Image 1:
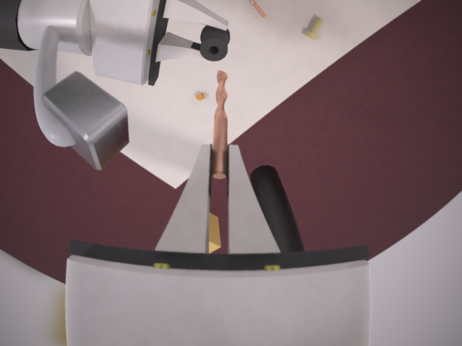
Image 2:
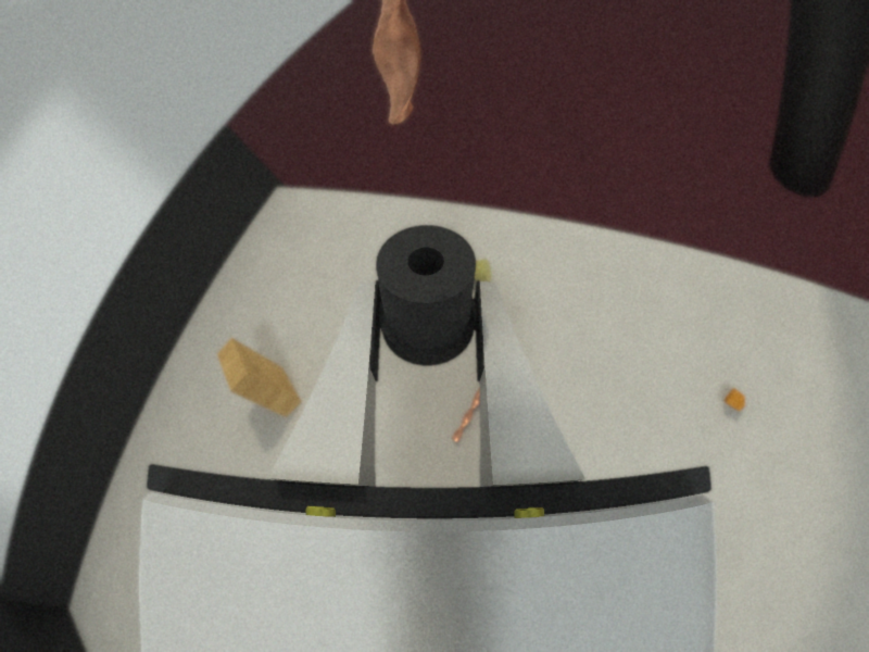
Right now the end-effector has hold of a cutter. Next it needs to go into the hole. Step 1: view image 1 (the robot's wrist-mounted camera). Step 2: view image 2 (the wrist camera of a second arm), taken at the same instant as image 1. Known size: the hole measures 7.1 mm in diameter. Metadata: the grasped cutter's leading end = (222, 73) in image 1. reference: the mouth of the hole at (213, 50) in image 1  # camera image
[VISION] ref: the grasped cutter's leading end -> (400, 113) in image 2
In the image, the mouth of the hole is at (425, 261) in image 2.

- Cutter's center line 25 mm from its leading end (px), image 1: (221, 101)
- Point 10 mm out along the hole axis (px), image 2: (424, 225)
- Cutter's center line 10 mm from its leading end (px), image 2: (397, 56)
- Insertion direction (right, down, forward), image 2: [0.00, 0.50, 0.86]
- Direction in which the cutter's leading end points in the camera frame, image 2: [0.00, 0.50, 0.86]
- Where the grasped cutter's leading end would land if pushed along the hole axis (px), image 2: (409, 237)
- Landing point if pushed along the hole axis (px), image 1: (223, 48)

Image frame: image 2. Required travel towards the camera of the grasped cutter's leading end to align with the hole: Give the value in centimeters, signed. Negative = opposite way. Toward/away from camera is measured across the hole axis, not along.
0.64

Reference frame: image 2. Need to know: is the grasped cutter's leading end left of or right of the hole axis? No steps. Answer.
Left

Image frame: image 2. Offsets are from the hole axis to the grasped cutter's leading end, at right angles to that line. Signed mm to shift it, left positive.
-3.0 mm

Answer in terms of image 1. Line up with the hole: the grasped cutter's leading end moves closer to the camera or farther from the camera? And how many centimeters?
0.18 cm farther
